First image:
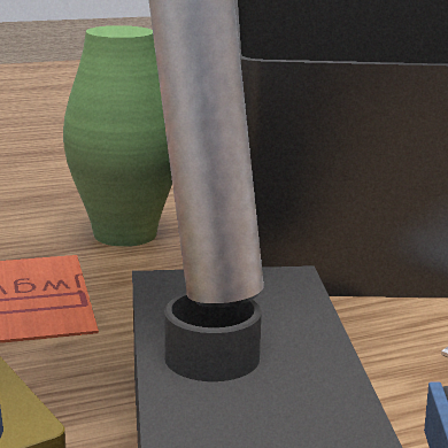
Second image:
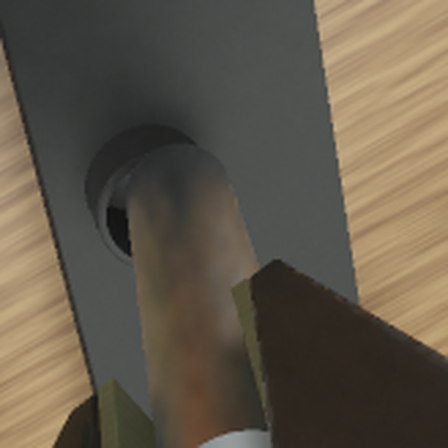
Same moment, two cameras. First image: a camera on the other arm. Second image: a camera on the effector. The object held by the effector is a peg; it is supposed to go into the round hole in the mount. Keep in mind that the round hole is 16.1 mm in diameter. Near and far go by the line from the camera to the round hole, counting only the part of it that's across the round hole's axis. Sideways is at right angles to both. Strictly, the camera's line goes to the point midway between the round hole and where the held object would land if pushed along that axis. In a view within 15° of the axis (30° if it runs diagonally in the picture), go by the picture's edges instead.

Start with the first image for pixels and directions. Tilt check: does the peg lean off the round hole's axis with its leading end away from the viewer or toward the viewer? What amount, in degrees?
6° toward

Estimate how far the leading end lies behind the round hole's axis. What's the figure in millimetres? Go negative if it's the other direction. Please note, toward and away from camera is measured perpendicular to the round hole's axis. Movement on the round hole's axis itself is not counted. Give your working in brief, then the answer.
The first image: leading end at [226, 296], round hole at [213, 308]
The second image: leading end at [177, 192], round hole at [161, 212]
Let g be the gap along the axis, d the offset away from the first image's camera, and s the offset to the right in the first image
s ≈ 2.5 mm
In the first image it looks 2.5 mm out along the axis: 0.9 g + 0.44 d = 2.5
In the second image it looks -1.5 mm out along the axis: 0.44 g - 0.85 d + 0.29 s = -1.5
Solving: g = 1.2 mm, d = 3.2 mm
Answer: 3.2

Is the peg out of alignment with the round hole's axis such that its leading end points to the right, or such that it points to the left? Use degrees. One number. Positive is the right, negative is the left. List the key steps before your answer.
Leading end at [226, 296]
50 mm back along its center line: [195, 35]
If it were straight, that would be at [231, 37]
The difference has a component of 36.3 px to the left
At about 5.63 px/mm, that's 36.3 / 5.63 = 6.4 mm
Its tail end leans asin(6.4 / 50) = 7° that way, so its leading end points to the right
Answer: 7

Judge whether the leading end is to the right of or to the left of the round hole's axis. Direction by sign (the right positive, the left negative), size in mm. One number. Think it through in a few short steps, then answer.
Leading end at [226, 296], round hole at [213, 308]
Gap along the axis ≈ 1.2 mm
Pushed straight in, it lands at [225, 301]
Its miss has a component of 12.8 px to the right
Scale that way ≈ 5.12 px/mm
Offset = 12.8 / 5.12 = 2.5 mm
Answer: 2.5

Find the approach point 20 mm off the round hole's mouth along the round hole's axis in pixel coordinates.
[214, 211]

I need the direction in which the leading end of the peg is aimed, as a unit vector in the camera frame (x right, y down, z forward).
[0.10, 0.95, 0.30]

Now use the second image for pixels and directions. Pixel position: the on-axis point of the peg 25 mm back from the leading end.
[191, 251]

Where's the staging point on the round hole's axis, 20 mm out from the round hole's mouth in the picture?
[190, 272]

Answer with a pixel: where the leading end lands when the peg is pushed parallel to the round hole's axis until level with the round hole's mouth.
[176, 189]
